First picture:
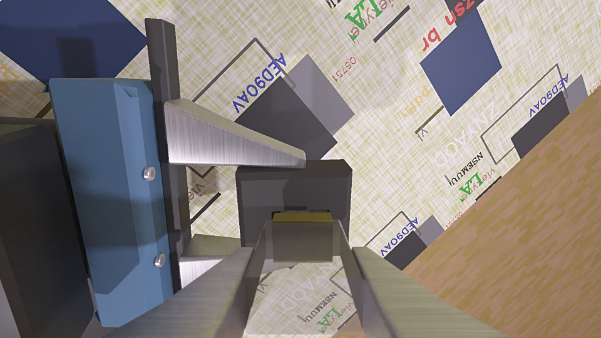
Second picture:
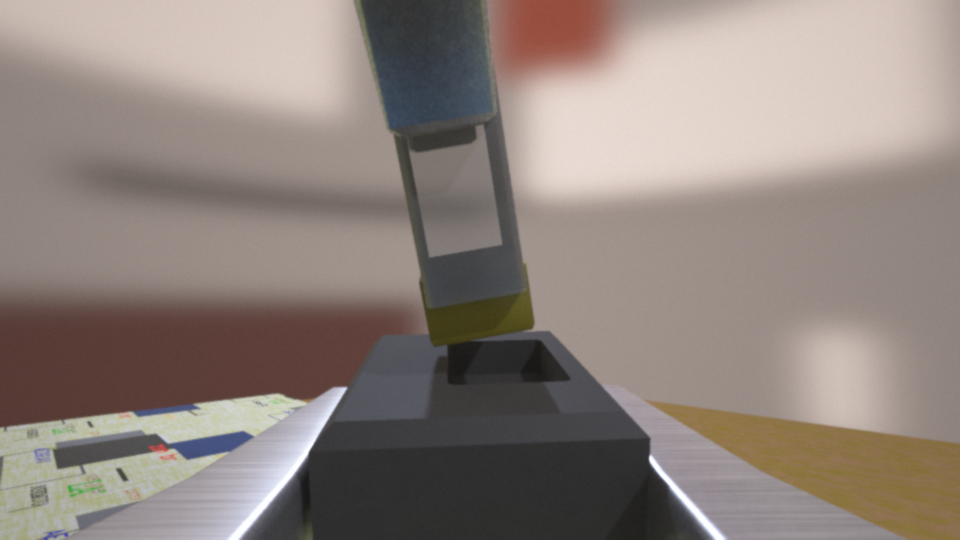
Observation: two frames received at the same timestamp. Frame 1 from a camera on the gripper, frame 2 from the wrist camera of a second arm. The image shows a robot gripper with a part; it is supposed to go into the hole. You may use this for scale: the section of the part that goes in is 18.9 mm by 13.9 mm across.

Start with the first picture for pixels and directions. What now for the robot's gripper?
Tilt the part's back end 3° right and 10° away from the camera, pivoting on its leading end. Move the part 3.3 mm away from the camera. Then slide it straight in.
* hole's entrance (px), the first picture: (300, 230)
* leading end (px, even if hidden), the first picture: (302, 231)
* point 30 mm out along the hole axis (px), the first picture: (309, 287)
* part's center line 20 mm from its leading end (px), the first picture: (302, 258)
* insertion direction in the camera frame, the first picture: [-0.07, -0.32, 0.95]
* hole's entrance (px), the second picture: (500, 358)
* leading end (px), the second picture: (478, 318)
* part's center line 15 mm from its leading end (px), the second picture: (462, 221)
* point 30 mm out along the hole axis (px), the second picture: (499, 159)
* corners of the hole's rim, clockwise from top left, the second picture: (447, 341), (540, 339), (573, 381), (446, 385)
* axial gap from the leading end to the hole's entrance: 6.3 mm
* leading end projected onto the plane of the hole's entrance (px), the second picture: (479, 358)
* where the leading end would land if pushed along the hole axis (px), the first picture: (301, 222)
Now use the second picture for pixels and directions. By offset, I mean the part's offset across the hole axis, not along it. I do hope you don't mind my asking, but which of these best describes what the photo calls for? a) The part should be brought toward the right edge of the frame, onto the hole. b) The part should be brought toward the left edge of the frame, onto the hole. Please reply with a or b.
a
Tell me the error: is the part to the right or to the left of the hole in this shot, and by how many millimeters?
To the left, 3.3 millimeters
